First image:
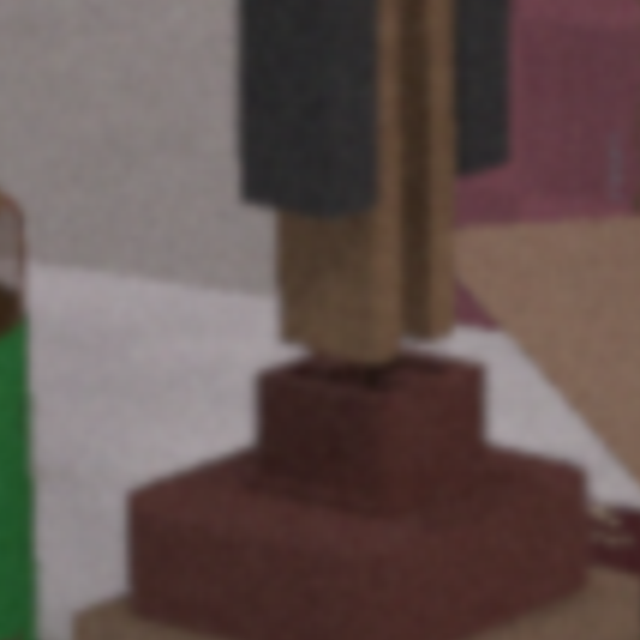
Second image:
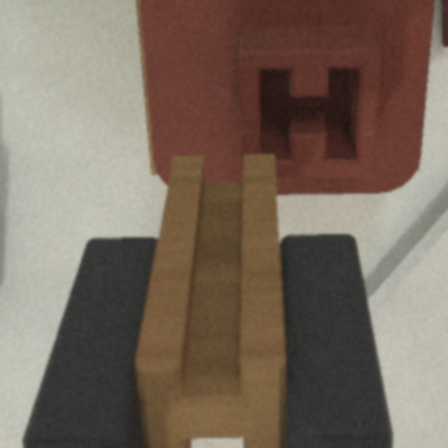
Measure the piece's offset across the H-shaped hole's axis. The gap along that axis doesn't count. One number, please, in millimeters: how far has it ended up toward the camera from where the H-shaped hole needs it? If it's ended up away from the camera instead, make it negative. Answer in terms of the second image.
-8 mm
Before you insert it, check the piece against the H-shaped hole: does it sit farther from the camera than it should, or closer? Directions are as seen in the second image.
Farther
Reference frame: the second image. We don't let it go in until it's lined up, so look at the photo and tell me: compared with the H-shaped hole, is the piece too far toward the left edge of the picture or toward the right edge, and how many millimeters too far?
Toward the left edge, 11 mm
